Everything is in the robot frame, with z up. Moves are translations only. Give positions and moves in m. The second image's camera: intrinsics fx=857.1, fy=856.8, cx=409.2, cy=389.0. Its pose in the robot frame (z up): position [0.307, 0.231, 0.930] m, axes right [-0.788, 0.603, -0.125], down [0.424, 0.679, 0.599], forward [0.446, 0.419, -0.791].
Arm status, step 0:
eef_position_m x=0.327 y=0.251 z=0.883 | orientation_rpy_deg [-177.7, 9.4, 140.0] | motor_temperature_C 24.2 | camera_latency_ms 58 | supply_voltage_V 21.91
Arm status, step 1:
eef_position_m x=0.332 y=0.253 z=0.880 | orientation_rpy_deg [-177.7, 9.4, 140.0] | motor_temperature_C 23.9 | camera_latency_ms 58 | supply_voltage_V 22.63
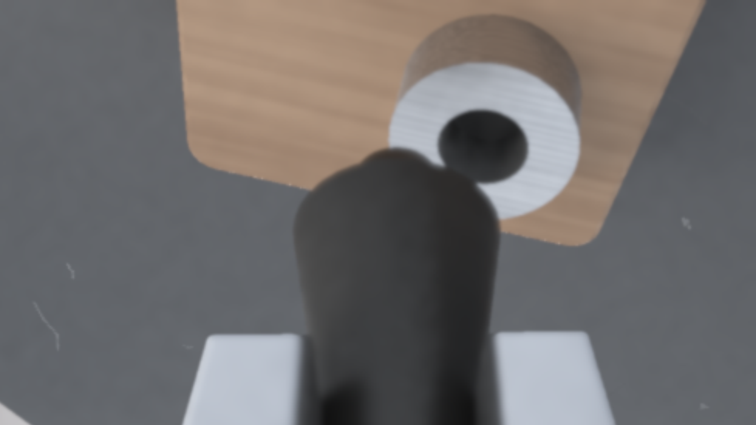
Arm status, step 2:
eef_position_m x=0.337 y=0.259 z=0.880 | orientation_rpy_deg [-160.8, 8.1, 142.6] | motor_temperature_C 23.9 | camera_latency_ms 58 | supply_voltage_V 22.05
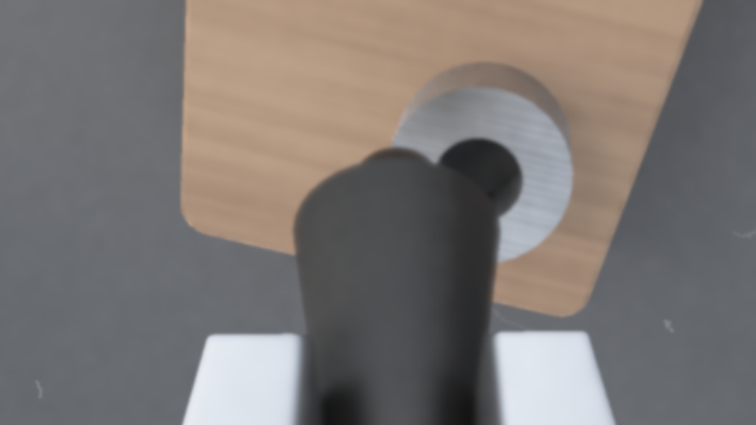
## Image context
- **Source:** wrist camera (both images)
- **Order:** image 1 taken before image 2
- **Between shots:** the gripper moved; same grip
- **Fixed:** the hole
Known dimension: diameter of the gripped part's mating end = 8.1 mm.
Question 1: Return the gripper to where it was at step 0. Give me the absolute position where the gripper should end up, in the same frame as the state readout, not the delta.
x=0.327 y=0.251 z=0.883
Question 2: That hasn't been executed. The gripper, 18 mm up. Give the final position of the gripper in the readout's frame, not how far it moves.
x=0.337 y=0.259 z=0.898
